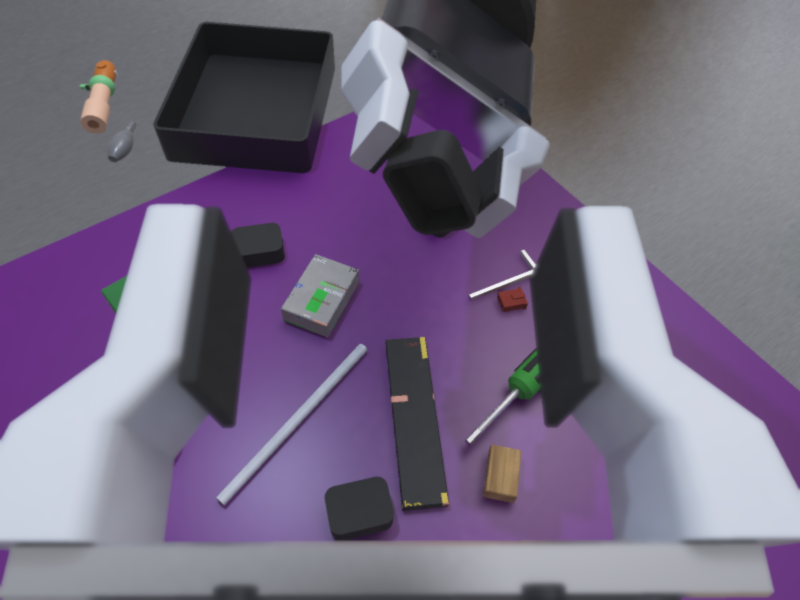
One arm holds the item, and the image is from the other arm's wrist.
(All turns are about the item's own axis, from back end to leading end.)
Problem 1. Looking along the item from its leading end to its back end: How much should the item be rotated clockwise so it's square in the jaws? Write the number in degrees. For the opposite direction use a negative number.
-30

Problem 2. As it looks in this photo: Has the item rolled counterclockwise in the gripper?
no
